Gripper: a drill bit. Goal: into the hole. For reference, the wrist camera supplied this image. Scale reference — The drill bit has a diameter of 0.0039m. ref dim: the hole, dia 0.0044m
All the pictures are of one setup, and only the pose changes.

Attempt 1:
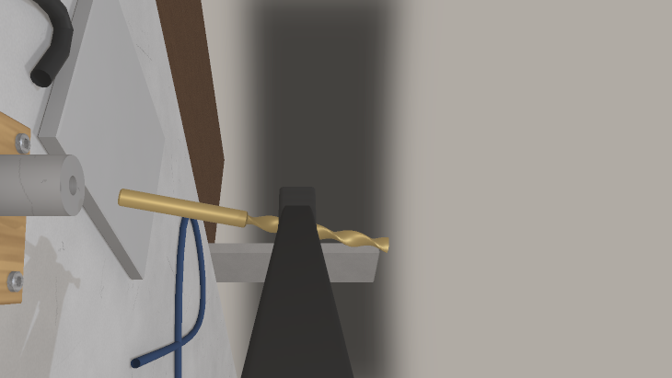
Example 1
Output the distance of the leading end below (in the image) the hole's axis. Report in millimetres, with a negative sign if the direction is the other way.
+2.5
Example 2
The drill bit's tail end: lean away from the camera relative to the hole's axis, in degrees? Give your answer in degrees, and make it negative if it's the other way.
+11
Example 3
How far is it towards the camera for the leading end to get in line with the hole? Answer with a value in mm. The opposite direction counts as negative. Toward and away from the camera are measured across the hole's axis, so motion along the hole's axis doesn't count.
-3.4
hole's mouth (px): (73, 185)
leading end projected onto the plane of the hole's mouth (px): (66, 196)
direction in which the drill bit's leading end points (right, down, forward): [-0.96, -0.18, -0.20]

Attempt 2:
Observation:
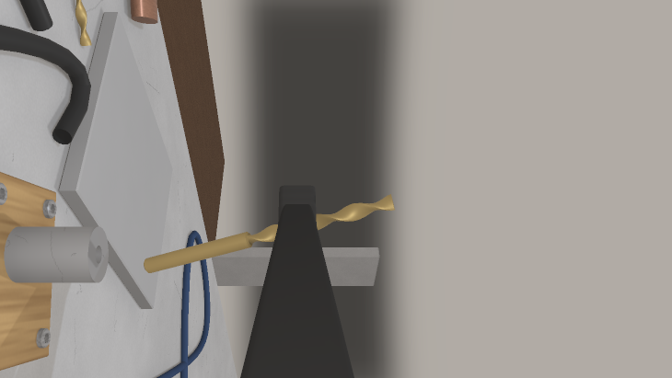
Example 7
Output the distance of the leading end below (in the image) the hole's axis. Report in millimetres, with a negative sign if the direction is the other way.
+2.8
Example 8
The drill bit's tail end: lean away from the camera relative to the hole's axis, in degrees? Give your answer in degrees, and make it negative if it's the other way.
-16
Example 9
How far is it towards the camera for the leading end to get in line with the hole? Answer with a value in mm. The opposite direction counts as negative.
+3.9
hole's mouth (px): (98, 254)
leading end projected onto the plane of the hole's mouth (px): (104, 266)
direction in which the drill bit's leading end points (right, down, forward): [-0.94, 0.25, 0.25]

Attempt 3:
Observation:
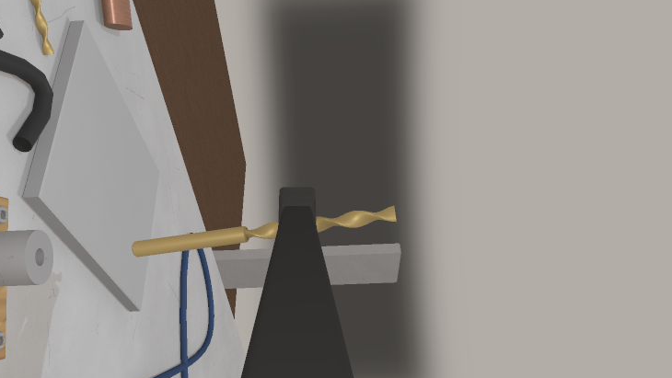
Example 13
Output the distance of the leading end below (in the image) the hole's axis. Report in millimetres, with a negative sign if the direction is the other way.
-1.0
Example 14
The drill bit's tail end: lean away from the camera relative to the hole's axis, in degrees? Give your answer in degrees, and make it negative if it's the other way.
-6
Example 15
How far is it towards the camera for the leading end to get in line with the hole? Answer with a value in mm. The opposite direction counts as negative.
-2.3
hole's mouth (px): (39, 257)
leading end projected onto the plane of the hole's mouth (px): (34, 253)
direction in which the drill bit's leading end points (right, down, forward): [-0.98, 0.14, 0.15]

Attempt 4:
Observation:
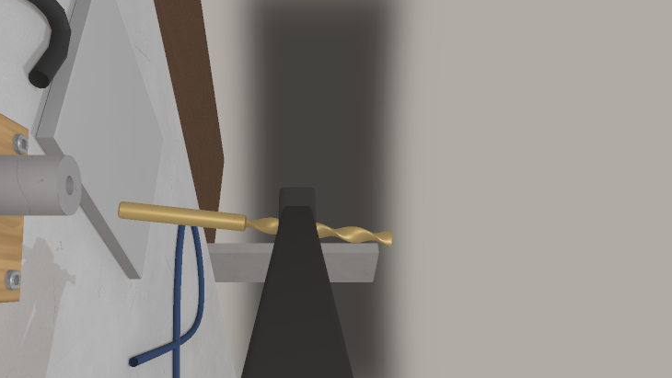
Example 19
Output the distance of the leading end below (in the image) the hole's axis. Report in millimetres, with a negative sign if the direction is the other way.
+5.5
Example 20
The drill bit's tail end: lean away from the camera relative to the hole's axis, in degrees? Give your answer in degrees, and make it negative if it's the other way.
+7
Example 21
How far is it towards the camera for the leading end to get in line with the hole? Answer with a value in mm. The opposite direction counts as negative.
-2.5
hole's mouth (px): (69, 185)
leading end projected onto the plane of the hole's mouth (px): (65, 209)
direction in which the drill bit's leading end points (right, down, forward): [-0.99, -0.11, -0.13]

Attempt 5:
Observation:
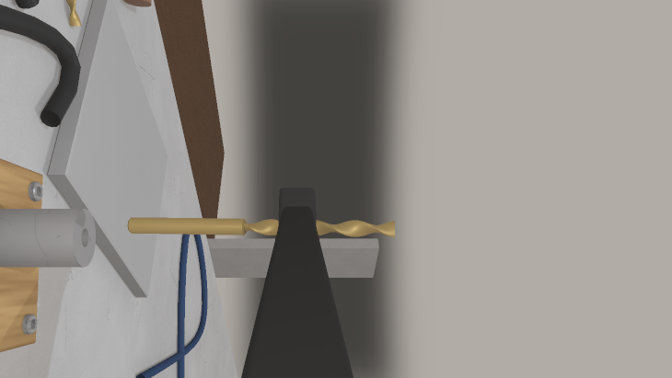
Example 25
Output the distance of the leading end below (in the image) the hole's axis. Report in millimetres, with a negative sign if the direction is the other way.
-3.0
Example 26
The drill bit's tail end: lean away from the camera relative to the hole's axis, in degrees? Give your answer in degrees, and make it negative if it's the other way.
-7
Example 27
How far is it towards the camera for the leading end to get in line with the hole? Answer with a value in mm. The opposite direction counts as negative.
+2.7
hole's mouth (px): (85, 237)
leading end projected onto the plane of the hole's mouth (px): (89, 225)
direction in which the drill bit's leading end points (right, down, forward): [-0.99, -0.01, 0.12]

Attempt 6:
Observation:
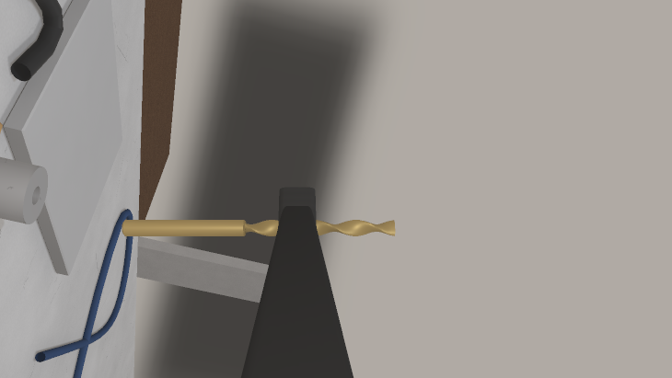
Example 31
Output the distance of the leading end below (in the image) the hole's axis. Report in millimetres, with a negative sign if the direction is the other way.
+2.9
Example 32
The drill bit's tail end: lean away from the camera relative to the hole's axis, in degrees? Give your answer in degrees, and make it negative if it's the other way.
-8
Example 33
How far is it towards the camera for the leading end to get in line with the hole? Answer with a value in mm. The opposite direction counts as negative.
-2.2
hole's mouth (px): (36, 195)
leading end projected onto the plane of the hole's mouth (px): (29, 207)
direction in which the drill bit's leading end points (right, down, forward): [-1.00, 0.00, 0.00]
